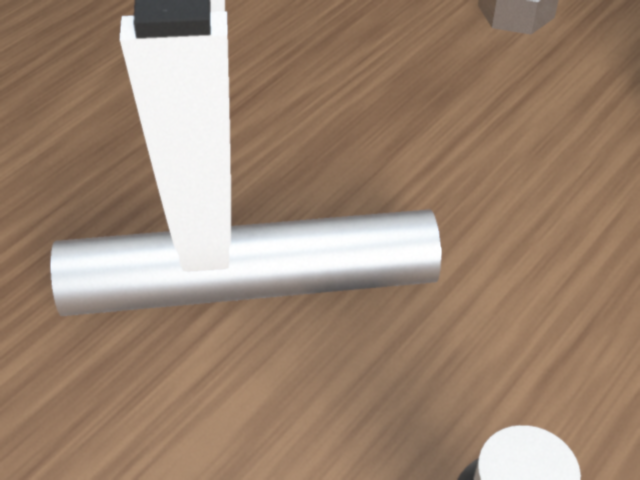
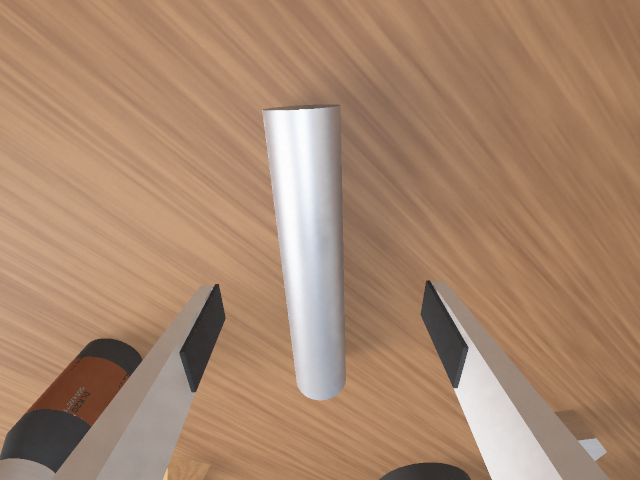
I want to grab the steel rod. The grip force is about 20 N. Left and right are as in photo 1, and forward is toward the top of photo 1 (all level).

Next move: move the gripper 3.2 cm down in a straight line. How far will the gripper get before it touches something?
All the way
